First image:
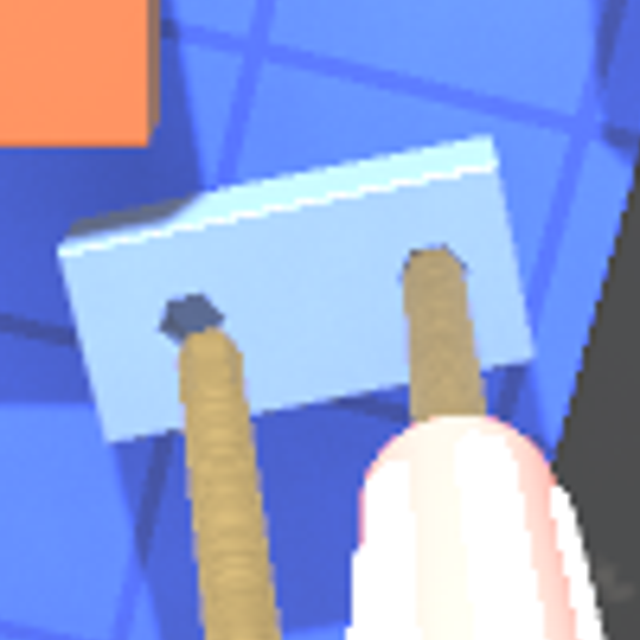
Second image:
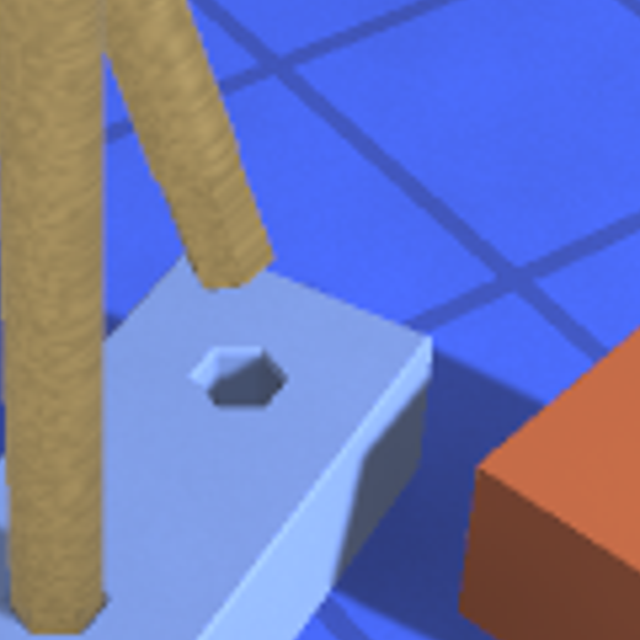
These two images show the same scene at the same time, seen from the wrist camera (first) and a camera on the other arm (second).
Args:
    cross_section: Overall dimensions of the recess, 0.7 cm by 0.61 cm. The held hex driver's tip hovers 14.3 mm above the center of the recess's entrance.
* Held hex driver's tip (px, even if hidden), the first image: (208, 351)
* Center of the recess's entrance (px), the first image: (192, 325)
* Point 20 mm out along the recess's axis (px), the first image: (179, 379)
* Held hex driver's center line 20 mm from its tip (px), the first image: (222, 471)
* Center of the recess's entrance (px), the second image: (239, 377)
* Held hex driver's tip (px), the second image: (234, 267)
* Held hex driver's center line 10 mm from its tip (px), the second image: (194, 159)
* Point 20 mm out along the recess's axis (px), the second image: (248, 185)
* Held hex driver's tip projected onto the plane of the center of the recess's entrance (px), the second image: (228, 402)
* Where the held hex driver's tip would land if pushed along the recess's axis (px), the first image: (216, 314)
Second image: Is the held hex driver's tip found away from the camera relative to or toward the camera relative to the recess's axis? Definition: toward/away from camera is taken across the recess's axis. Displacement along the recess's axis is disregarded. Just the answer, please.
Toward
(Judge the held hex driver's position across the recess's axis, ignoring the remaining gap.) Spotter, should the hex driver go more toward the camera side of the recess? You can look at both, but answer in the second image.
No
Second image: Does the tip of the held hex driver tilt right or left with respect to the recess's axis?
Right
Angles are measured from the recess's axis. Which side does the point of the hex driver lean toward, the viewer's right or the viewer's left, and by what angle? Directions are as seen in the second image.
The viewer's right, 18.9°
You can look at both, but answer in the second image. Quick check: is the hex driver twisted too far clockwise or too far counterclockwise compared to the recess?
clockwise
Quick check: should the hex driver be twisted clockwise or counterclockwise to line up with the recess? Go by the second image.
counterclockwise
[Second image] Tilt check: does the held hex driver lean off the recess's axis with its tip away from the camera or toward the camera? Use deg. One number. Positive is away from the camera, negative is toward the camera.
-7.0
